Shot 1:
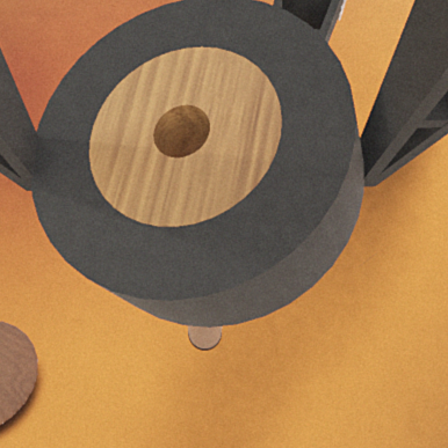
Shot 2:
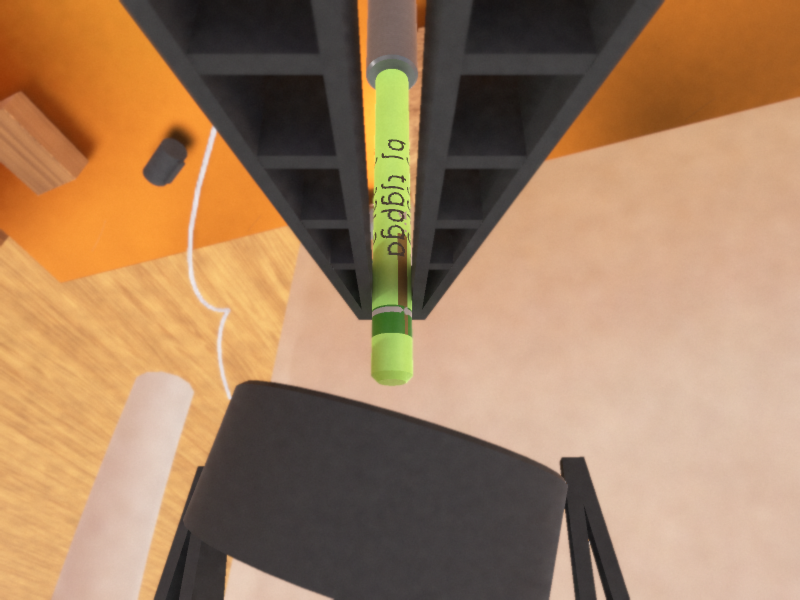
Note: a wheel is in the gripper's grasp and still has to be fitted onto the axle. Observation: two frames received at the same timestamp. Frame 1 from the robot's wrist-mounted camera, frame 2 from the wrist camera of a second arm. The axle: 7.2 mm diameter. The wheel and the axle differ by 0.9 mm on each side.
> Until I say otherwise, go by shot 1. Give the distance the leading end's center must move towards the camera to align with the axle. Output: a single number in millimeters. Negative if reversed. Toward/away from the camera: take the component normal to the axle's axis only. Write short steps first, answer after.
Shot 1: leading end at (215, 181), axle at (205, 222)
Shot 2: leading end at (397, 434), axle at (391, 382)
Let g be the gap along the axis, d the offset away from shot 1's camera, and s the offset to the right in shot 1
s ≈ 1.8 mm
In shot 1 it looks 7.2 mm out along the axis: 0.34 g + 0.94 d - 0.02 s = 7.2
In shot 2 it looks 7.9 mm out along the axis: 0.97 g - 0.23 d - 0.04 s = 7.9
Solving: g = 9.3 mm, d = 4.4 mm
Answer: +4.4

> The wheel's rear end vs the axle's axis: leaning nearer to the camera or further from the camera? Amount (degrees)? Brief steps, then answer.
Leading end at (215, 181)
10 mm back along its center line: (199, 157)
If it were straight, that would be at (216, 156)
The difference has a component of 0.2 px further from the camera
At about 5.5 px/mm, that's 0.2 / 5.5 = 0.0 mm
Its rear end leans asin(0.0 / 10) = 0° that way
Answer: 0°

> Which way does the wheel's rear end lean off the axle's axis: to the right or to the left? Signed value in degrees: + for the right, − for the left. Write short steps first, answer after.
Leading end at (215, 181)
10 mm back along its center line: (199, 157)
If it were straight, that would be at (216, 156)
The difference has a component of 17.5 px to the left
At about 6.12 px/mm, that's 17.5 / 6.12 = 2.9 mm
Its rear end leans asin(2.9 / 10) = 17° that way, so its leading end points to the right
Answer: -17
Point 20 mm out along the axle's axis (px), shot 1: (205, 179)
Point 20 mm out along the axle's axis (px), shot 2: (391, 509)
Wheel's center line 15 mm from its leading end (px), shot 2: (369, 536)
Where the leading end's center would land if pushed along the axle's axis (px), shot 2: (397, 375)
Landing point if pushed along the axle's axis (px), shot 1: (215, 200)

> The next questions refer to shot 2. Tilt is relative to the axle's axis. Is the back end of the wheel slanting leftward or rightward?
It slants leftward.

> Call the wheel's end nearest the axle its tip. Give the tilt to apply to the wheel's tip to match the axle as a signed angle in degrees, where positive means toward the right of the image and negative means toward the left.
-16°

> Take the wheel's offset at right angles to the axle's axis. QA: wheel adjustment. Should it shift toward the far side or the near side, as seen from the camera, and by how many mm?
Far side, 4.6 mm

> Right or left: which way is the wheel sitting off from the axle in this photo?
right

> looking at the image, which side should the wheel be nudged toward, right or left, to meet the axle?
left
